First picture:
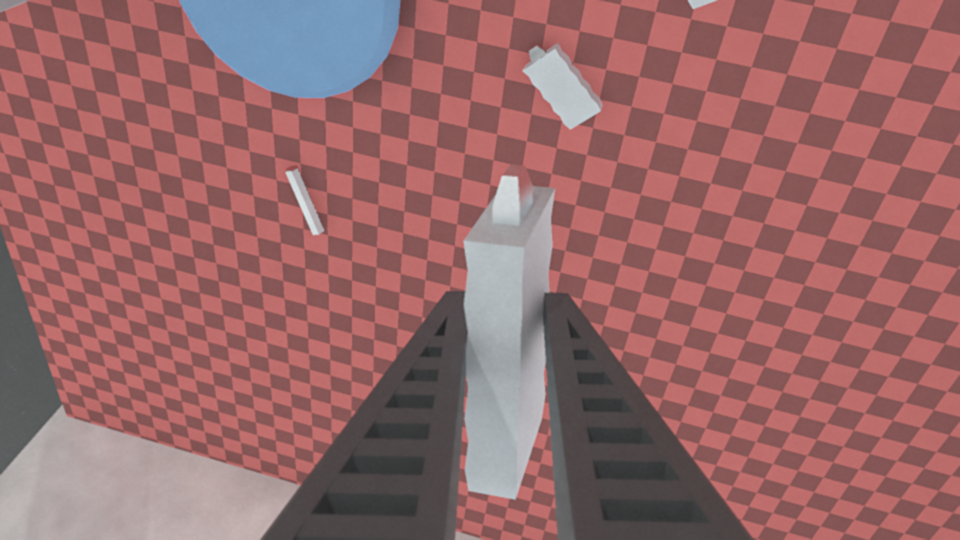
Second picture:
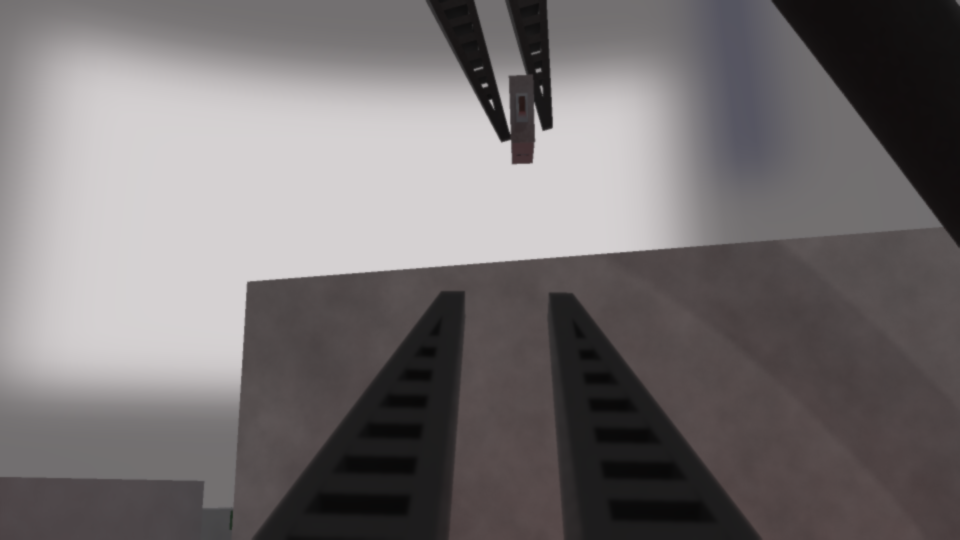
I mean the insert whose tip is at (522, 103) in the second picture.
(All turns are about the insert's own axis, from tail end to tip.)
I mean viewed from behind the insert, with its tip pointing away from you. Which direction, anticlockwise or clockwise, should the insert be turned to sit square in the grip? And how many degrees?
Clockwise, 13°
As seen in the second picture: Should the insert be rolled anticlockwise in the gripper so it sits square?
Yes
